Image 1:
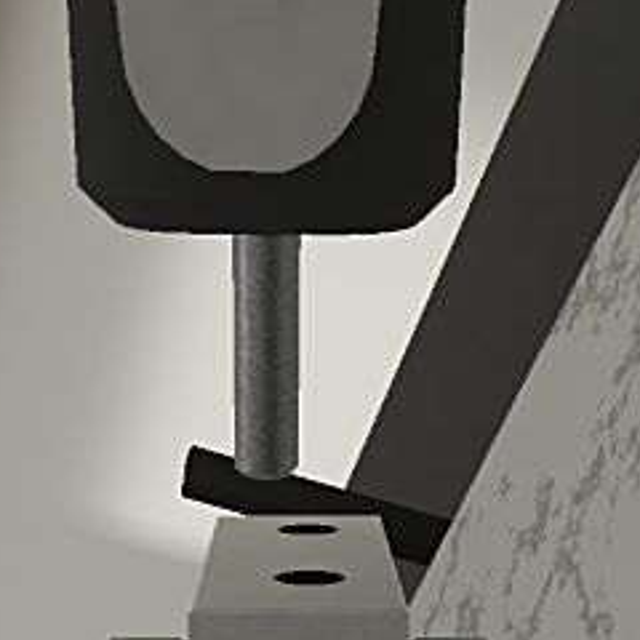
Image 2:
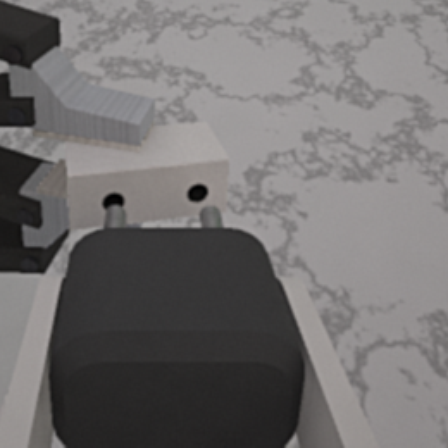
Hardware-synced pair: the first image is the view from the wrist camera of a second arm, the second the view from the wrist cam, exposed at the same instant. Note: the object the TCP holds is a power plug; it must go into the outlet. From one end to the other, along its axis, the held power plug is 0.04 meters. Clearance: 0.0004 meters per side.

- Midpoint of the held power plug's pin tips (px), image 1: [269, 432]
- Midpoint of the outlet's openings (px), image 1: [308, 551]
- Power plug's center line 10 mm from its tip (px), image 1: [269, 295]
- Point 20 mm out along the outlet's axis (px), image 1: [309, 280]
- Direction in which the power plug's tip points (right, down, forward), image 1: [-0.01, 0.89, 0.46]
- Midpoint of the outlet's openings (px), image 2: [156, 197]
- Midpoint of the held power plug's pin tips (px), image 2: [162, 212]
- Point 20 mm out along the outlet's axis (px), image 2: [178, 263]
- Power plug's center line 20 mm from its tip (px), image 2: [168, 291]
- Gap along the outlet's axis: 9.1 mm
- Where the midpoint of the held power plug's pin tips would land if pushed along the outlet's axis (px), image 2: [153, 186]
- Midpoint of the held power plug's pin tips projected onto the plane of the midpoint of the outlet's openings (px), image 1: [269, 553]

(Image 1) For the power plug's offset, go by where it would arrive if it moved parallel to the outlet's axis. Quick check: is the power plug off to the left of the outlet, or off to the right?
It's off to the left.

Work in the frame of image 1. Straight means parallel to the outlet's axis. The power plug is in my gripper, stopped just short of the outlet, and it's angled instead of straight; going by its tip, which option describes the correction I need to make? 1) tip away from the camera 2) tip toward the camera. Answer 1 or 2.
2

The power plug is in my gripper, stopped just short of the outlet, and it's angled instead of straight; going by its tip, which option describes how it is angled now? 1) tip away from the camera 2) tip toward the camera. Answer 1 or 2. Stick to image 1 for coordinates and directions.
1

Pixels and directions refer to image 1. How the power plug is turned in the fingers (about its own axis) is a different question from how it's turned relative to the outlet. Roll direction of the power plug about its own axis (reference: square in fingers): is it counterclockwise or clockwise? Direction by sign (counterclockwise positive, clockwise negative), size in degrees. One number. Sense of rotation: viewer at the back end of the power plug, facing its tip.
0

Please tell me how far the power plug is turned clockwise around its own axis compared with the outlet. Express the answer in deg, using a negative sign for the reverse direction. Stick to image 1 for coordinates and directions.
0
